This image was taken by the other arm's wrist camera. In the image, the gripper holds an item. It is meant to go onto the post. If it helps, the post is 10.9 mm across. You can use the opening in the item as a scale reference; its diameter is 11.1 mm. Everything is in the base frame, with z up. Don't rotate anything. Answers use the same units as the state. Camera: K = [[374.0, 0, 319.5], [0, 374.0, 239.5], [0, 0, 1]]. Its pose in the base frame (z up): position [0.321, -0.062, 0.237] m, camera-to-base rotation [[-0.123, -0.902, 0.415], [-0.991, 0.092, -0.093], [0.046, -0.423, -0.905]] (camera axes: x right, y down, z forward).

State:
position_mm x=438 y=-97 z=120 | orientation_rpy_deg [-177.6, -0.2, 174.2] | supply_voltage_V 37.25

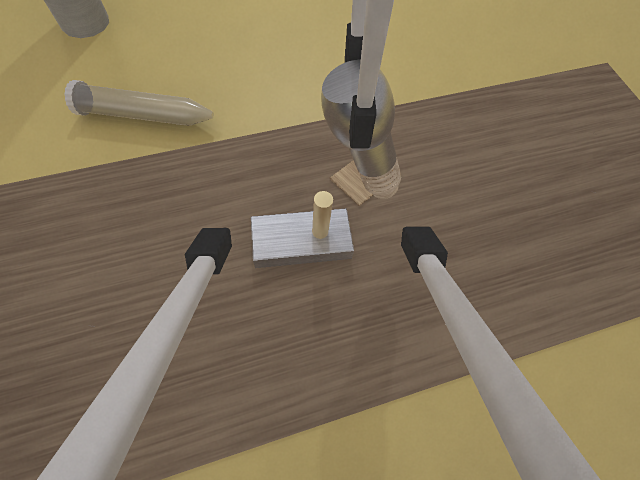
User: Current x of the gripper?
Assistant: 438 mm
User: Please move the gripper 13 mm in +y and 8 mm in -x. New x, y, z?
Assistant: x=430 y=-84 z=120
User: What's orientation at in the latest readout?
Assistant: [-177.6, -0.2, 174.2]
